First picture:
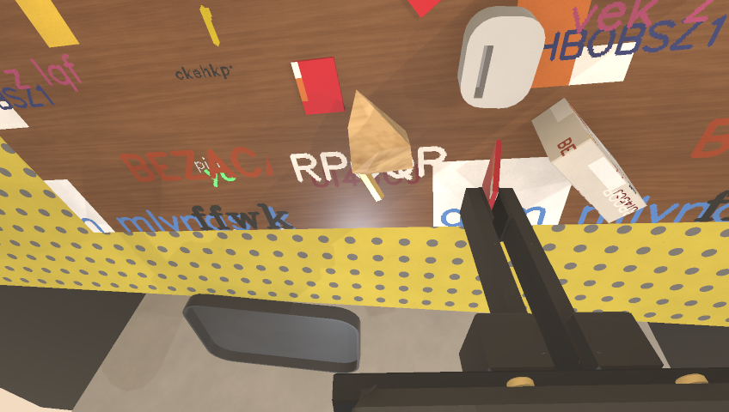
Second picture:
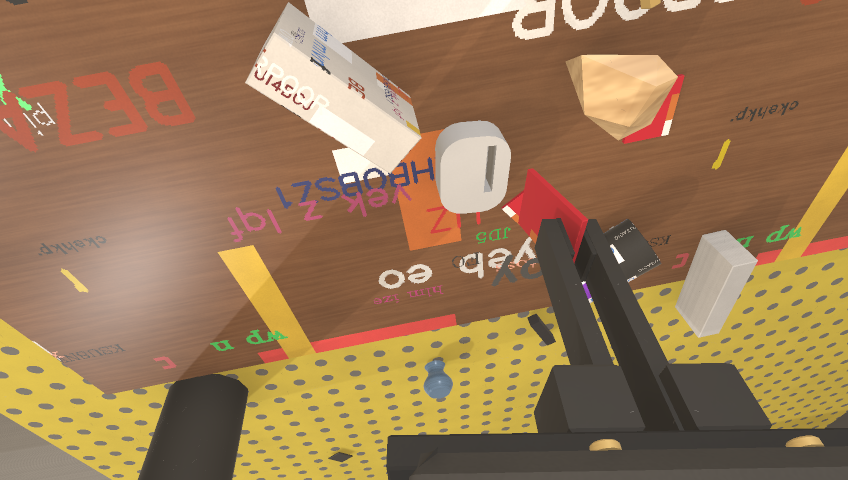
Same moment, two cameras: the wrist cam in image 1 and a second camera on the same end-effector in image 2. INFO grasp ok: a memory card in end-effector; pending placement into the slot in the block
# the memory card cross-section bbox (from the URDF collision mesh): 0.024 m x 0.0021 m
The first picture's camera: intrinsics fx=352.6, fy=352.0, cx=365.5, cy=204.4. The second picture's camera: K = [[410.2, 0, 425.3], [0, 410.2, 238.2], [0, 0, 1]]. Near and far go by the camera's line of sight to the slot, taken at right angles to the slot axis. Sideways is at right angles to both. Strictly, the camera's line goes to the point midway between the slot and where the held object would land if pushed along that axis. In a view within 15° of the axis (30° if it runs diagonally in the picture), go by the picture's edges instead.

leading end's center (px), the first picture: (491,163)
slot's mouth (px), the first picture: (483,73)
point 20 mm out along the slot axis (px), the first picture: (489,92)
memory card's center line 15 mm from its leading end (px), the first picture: (489,185)
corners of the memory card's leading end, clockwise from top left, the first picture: (496,139), (501,140), (487,184), (482,183)
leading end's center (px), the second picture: (524,196)
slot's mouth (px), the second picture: (489,169)
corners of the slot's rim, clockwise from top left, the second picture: (487,146), (496,145), (491,191), (483,192)
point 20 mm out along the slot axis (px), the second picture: (501,193)
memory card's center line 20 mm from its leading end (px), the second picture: (554,228)
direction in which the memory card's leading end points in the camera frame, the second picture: [-0.33, -0.61, 0.72]
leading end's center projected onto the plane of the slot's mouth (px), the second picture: (491,135)
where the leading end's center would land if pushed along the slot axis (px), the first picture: (477,107)
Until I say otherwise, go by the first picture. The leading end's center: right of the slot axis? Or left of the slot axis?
left
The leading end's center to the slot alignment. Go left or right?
right
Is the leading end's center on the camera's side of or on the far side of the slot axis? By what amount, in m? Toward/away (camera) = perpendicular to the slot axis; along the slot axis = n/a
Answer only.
0.0171 m to the far side
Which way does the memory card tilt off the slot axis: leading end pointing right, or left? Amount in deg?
11° right
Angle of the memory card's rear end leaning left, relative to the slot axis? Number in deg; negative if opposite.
11
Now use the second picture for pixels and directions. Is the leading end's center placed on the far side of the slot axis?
no
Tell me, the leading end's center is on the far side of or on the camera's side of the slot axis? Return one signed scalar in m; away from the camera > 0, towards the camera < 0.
-0.0168
